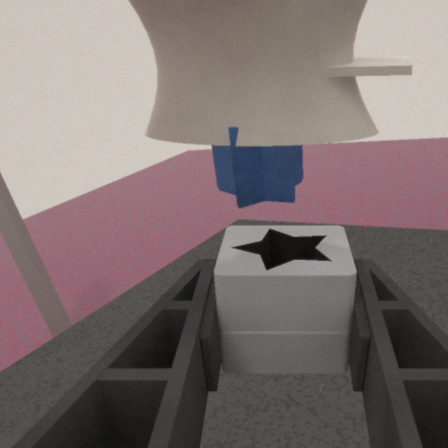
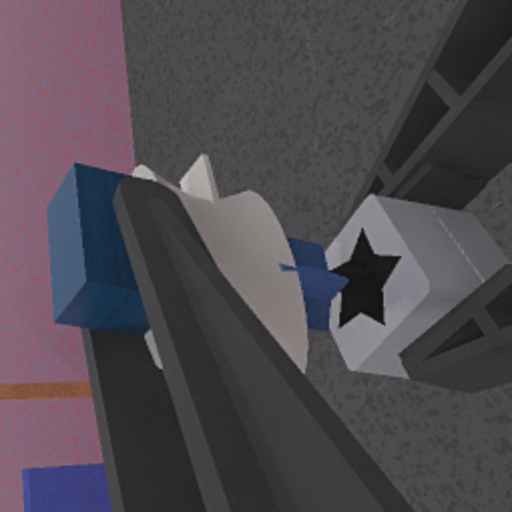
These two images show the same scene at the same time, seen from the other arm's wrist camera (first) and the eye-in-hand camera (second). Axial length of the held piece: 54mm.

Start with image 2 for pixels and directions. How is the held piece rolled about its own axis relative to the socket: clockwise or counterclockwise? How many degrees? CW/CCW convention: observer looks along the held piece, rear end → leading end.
10 deg clockwise

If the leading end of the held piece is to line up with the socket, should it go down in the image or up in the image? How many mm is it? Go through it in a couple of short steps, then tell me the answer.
Leading end at (315, 291), socket at (361, 281)
Gap along the axis ≈ 12.1 mm
Pushed straight in, it lands at (369, 299)
Its miss has a component of 16.3 px down in the image
Scale that way ≈ 4.89 px/mm
Offset = 16.3 / 4.89 = 3.3 mm
So: 3.3 mm up

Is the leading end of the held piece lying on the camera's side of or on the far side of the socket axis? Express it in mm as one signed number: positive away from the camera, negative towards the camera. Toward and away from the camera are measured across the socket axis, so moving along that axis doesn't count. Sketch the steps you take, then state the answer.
Image 2: leading end at (315, 291), socket at (361, 281)
Image 1: leading end at (262, 191), socket at (285, 247)
Let g be the gap along the axis, d the offset away from image 2's camera, and s the offset downward in image 2
s ≈ 3.3 mm
In image 2 it looks 7.7 mm out along the axis: 0.8 g + 0.6 d - 0.01 s = 7.7
In image 1 it looks -4.6 mm across the axis (right is positive): 0.75 d - 0.66 s = -4.6
Solving: g = 12.1 mm, d = -3.2 mm
So: -3.2

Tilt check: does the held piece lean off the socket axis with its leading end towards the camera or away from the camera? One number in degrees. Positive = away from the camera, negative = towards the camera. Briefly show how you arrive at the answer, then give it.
If it were straight, the held piece would be seen about 56° from end-on
It's seen about 50° from end-on
Its rear end leans 56 - 50 = 6° towards the camera, so its leading end points away from the camera
So: +6

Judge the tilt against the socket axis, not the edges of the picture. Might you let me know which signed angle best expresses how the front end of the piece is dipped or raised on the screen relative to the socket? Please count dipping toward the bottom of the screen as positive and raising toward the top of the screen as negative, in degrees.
+2°

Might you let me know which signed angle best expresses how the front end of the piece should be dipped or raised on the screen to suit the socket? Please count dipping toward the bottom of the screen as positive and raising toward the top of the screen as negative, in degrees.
-2°
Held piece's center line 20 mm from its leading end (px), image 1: (253, 84)
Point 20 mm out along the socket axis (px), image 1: (285, 151)
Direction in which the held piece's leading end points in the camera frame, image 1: [0.05, 0.81, 0.58]
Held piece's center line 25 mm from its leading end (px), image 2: (207, 269)
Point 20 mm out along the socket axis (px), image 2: (273, 268)
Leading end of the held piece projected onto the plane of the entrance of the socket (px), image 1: (263, 246)
